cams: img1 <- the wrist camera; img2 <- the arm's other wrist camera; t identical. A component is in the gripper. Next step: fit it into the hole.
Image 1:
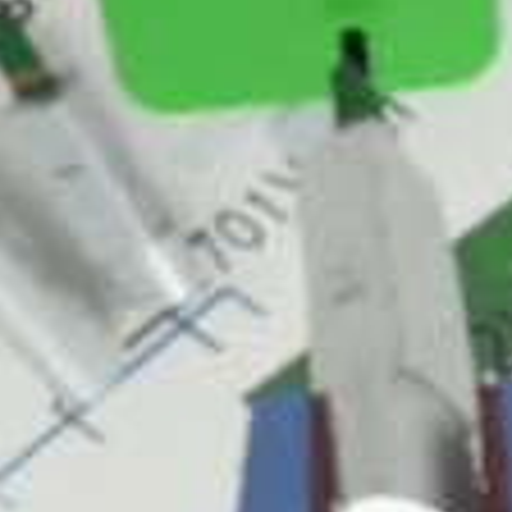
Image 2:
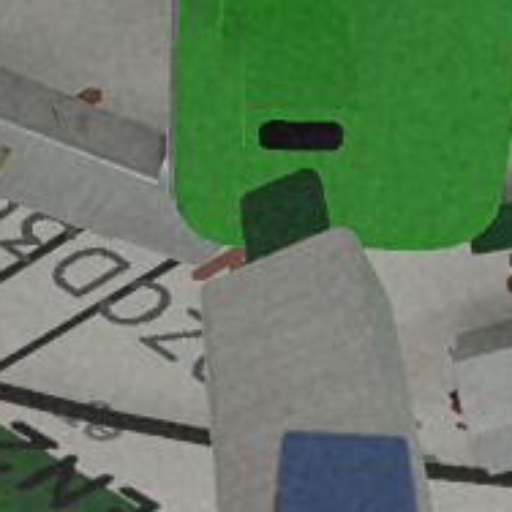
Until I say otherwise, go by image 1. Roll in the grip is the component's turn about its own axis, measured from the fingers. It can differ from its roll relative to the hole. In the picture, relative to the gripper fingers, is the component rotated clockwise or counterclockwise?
It's rotated counterclockwise.

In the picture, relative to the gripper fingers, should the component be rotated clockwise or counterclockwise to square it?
It should be rotated clockwise.

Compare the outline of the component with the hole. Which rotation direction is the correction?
Clockwise

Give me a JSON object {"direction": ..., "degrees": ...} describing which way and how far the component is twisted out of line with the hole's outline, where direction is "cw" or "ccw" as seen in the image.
{"direction": "ccw", "degrees": 28}

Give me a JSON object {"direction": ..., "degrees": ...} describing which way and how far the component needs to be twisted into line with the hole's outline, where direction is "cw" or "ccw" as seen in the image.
{"direction": "cw", "degrees": 28}

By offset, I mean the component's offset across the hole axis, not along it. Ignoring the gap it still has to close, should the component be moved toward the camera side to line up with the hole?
No

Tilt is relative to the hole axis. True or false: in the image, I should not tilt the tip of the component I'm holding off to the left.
True

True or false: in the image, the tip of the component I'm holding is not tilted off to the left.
False

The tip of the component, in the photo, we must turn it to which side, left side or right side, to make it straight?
right
